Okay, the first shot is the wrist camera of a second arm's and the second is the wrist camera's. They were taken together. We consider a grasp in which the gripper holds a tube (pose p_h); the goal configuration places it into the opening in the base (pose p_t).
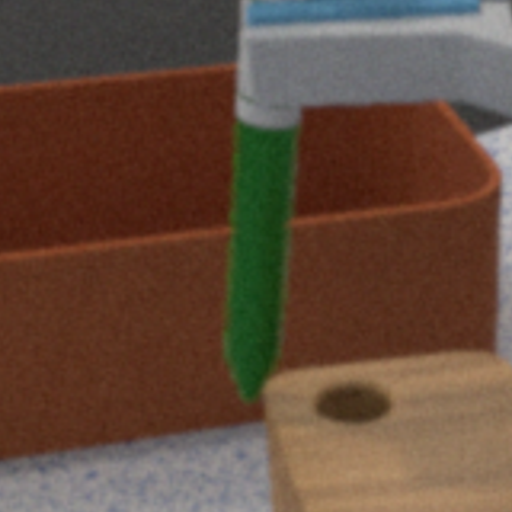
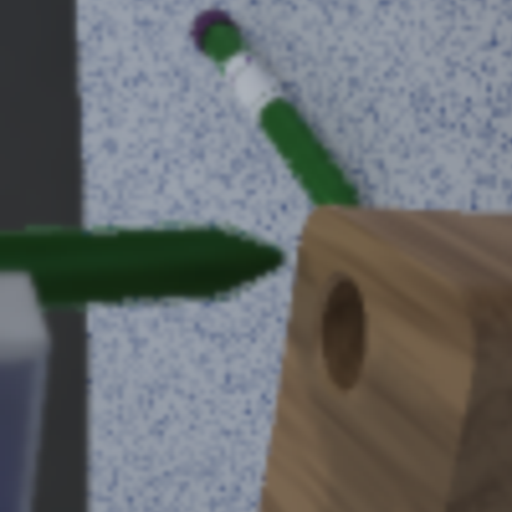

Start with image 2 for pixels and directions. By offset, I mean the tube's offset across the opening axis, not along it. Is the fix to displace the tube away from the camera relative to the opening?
No
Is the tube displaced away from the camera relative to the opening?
Yes
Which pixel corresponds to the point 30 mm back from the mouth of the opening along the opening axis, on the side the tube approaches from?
[93, 332]
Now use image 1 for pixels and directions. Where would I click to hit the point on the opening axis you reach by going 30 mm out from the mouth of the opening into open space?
[349, 240]
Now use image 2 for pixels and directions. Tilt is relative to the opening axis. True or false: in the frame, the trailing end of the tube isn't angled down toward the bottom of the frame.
False
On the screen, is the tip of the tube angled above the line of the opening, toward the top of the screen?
Yes
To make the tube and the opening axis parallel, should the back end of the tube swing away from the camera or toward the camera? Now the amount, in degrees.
away, 6 degrees
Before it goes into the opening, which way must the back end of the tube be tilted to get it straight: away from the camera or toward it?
The back end must be tilted 6° away from the camera.
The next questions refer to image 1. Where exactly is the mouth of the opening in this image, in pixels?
[353, 402]
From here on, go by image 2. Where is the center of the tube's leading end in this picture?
[284, 258]
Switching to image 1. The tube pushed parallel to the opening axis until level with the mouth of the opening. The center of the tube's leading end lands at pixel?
[249, 401]
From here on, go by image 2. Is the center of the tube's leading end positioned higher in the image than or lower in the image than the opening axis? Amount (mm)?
higher, 9 mm
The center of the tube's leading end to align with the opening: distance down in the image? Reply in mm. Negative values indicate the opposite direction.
+9
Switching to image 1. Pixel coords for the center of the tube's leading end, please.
[249, 400]
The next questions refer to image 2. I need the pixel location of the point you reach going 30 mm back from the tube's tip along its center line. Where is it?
[64, 268]
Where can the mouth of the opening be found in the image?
[338, 334]
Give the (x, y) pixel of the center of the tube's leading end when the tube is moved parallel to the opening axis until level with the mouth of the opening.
[287, 258]
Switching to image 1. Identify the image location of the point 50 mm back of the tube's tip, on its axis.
[267, 121]
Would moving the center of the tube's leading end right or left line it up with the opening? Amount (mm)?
right, 18 mm
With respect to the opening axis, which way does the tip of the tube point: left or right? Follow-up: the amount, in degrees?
left, 7 degrees
